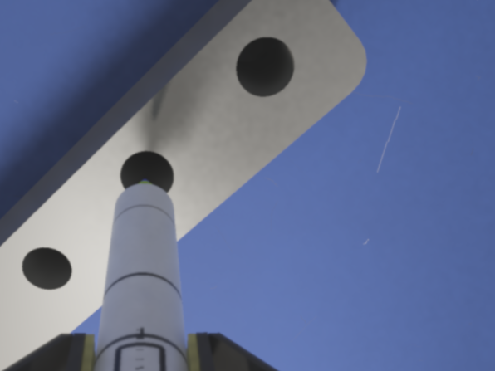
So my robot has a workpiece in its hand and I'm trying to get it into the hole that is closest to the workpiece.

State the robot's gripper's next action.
Tilt the workpiece's back end 2 degrees to the left, pivoting on its leading end. Shift the workpiece 1.2 mm away from the viewer. Then slide it straight in.
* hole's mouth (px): (147, 176)
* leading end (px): (144, 181)
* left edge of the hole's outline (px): (120, 172)
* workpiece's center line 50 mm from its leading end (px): (142, 301)
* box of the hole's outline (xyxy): [120, 150, 173, 201]
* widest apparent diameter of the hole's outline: 54 px
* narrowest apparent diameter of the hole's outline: 50 px
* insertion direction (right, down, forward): [-0.03, -0.48, 0.88]
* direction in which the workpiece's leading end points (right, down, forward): [-0.07, -0.48, 0.88]
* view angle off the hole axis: 22 degrees
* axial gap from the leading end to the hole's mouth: 6.5 mm
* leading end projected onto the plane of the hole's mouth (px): (146, 171)
